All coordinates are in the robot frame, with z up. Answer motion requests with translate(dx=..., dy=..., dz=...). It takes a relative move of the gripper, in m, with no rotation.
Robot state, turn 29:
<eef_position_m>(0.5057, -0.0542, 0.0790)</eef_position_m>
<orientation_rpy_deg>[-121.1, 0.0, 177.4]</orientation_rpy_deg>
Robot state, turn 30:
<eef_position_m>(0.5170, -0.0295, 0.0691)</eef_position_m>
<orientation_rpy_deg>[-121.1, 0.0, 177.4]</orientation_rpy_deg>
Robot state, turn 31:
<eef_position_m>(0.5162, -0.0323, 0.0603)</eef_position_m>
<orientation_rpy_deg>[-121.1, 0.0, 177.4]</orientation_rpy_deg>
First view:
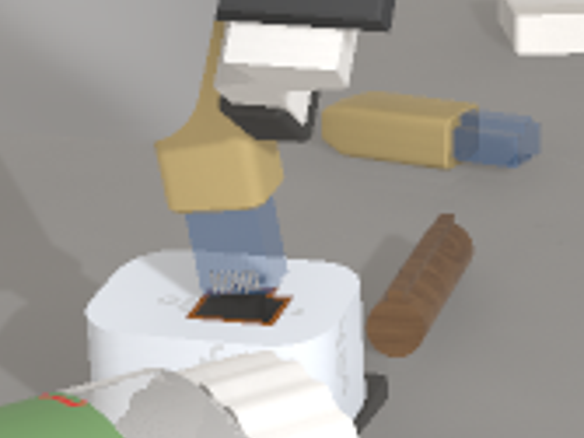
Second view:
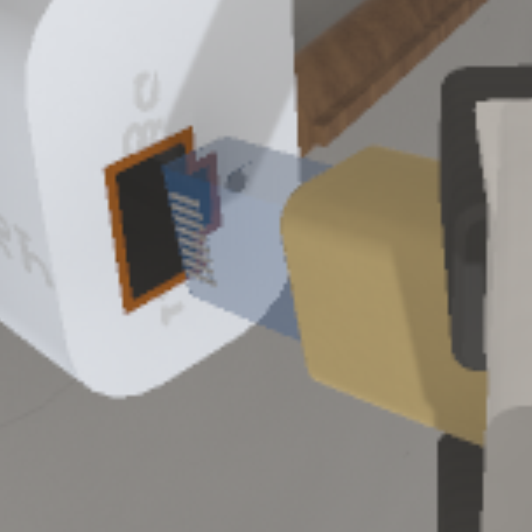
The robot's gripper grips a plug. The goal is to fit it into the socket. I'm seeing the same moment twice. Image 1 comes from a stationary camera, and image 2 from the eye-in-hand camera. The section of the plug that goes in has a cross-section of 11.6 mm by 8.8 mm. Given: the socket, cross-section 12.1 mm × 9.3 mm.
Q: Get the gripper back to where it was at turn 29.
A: translate(dx=-0.0105, dy=-0.0219, dz=0.0187)
